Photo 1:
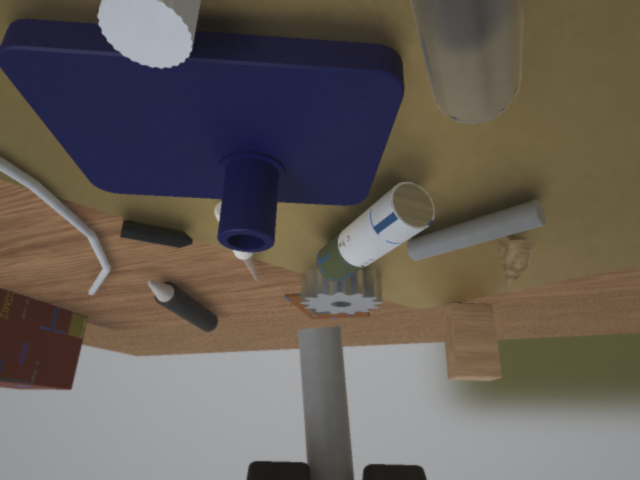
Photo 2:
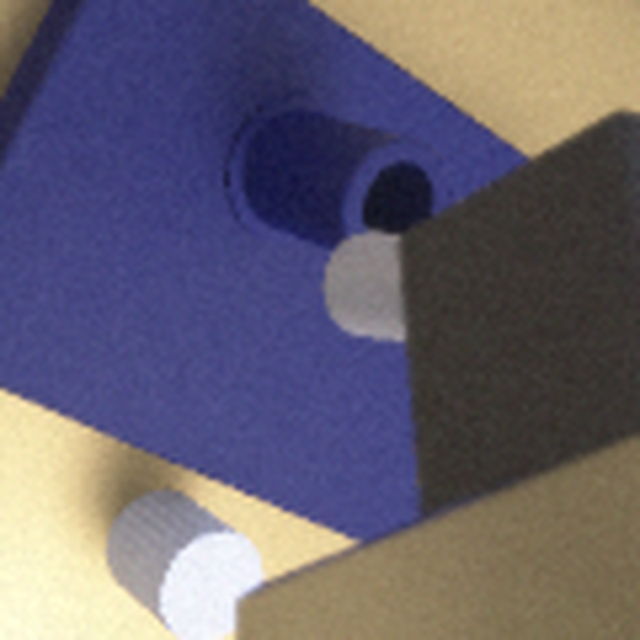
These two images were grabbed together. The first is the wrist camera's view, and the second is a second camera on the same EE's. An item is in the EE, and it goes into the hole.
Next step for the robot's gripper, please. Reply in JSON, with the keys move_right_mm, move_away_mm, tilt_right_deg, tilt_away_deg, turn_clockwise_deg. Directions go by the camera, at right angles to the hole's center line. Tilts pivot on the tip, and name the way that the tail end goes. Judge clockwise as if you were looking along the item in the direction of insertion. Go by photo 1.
{"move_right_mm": -20.2, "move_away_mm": 13.1, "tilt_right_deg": -7, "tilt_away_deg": -10, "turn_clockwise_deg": 0}
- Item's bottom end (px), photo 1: (319, 328)
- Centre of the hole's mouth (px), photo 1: (246, 242)
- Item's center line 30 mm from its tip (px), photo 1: (330, 465)
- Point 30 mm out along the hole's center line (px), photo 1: (236, 348)
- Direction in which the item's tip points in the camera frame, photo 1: [-0.08, -0.97, 0.22]
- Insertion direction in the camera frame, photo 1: [0.03, -0.92, 0.39]
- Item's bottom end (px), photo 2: (366, 284)
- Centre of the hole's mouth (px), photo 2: (398, 205)
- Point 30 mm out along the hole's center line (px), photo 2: (573, 261)
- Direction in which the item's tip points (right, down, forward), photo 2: [-0.49, -0.06, 0.87]
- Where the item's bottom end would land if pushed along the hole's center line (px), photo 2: (227, 227)
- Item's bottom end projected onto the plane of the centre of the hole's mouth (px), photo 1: (321, 227)
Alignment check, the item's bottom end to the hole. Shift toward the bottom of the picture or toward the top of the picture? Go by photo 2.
Up
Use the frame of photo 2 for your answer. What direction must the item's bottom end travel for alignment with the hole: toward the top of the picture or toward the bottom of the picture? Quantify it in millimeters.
Up, 9.3 mm
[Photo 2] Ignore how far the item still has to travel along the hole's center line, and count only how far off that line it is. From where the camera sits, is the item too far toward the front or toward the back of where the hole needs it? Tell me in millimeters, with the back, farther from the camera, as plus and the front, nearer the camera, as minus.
-22.3 mm
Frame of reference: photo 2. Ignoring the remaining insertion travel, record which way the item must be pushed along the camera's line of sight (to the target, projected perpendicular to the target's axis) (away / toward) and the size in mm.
Away, 22.3 mm
